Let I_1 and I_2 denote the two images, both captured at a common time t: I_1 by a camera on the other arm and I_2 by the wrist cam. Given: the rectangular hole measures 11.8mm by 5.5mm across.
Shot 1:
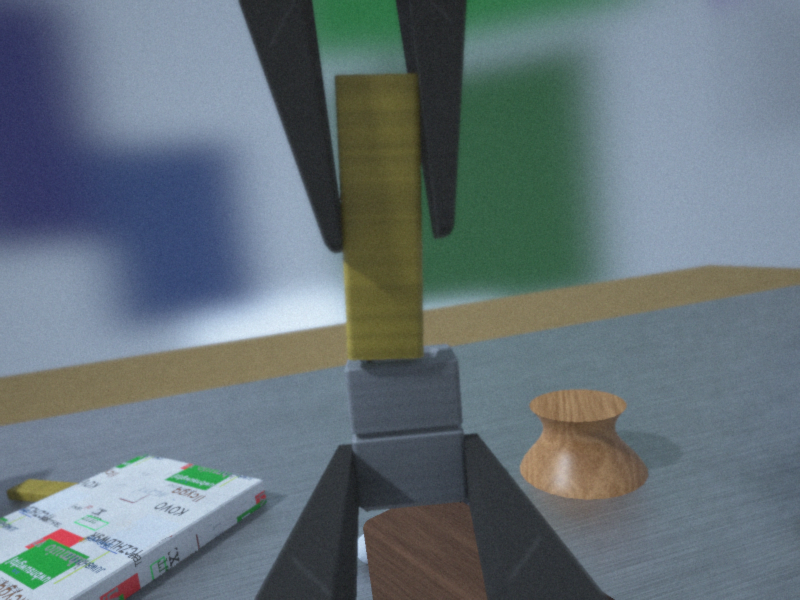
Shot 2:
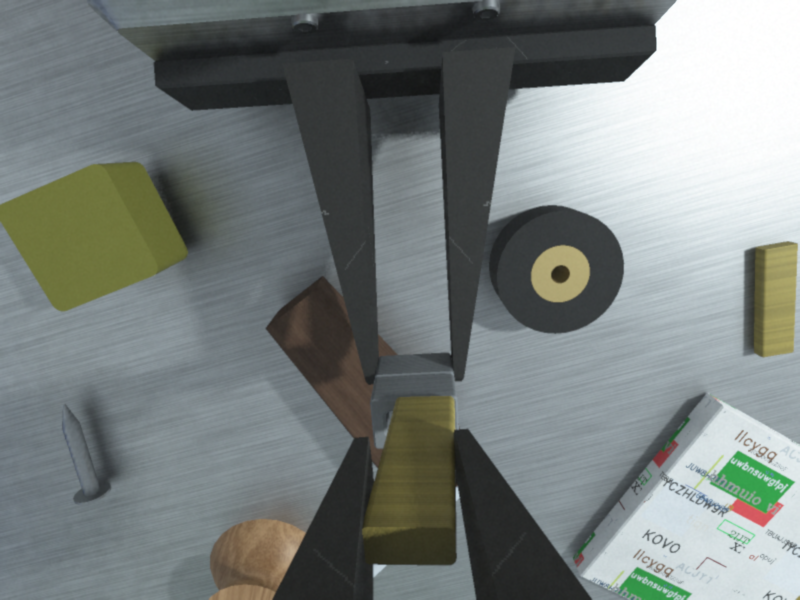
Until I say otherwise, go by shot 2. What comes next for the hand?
Tilt the grasped rectangular peg's tail end 4 degrees right and 5 degrees farther from the camera, pivoting on its leading end. Move the grasped rectangular peg 2.0 mm left and 4.1 mm farther from the camera. Then slide it straight in.
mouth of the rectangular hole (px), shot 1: (400, 355)
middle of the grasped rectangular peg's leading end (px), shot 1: (385, 353)
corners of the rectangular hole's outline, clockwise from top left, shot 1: (364, 354), (434, 348), (438, 355), (363, 362)
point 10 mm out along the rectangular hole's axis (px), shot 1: (395, 294)
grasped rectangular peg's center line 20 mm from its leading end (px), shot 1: (381, 223)
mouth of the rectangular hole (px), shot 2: (415, 423)
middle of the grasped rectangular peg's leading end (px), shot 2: (425, 408)
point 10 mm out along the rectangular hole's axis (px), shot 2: (414, 452)
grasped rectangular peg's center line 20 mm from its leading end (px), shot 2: (418, 461)
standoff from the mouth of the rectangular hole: 1.4 mm
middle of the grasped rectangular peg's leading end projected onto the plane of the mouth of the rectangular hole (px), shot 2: (425, 405)
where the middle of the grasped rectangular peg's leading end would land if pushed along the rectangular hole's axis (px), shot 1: (386, 362)

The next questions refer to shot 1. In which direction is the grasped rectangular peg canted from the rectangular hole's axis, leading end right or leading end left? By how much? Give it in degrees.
3 degrees left

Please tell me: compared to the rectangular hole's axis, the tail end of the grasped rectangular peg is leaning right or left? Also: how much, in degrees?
3 degrees right
